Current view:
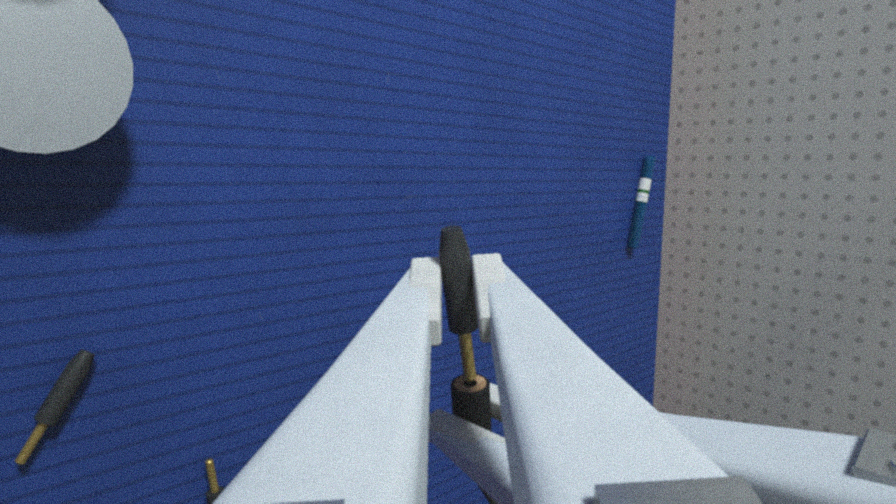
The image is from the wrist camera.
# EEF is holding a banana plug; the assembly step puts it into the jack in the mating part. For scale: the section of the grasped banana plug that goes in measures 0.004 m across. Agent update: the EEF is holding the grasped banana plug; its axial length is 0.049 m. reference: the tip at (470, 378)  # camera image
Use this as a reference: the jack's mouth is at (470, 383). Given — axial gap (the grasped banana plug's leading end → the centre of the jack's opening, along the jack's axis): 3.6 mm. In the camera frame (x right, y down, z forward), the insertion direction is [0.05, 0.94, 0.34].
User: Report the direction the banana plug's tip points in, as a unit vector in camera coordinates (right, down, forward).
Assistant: [0.12, 0.93, 0.34]
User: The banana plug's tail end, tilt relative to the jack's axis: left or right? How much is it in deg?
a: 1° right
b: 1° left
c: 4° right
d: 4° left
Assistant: d
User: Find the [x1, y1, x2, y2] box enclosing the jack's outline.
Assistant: [462, 379, 477, 387]
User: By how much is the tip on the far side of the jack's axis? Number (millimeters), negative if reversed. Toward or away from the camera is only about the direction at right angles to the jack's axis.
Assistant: -2.9
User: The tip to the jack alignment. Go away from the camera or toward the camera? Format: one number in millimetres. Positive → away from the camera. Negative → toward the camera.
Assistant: 2.9
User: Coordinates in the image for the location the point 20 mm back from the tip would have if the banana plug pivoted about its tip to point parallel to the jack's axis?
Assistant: (467, 321)
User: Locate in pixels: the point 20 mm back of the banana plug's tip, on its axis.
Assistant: (462, 321)
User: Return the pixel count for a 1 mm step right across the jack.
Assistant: 3.2
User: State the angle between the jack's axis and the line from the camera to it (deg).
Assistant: 57
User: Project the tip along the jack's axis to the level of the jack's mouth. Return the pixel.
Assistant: (470, 388)
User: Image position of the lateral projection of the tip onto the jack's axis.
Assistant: (469, 373)
